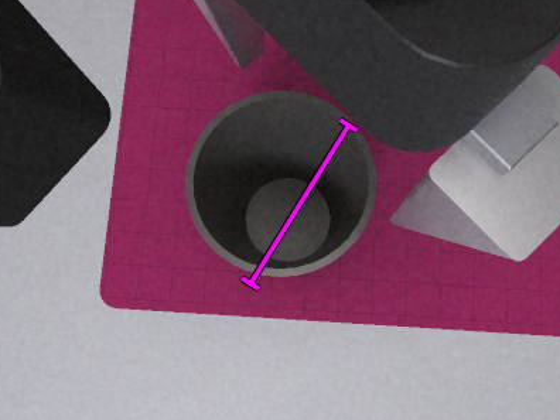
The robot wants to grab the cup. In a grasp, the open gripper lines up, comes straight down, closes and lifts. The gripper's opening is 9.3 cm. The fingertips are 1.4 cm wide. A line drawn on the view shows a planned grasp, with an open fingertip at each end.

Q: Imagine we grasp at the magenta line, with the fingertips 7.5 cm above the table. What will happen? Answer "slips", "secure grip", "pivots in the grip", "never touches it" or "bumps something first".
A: secure grip
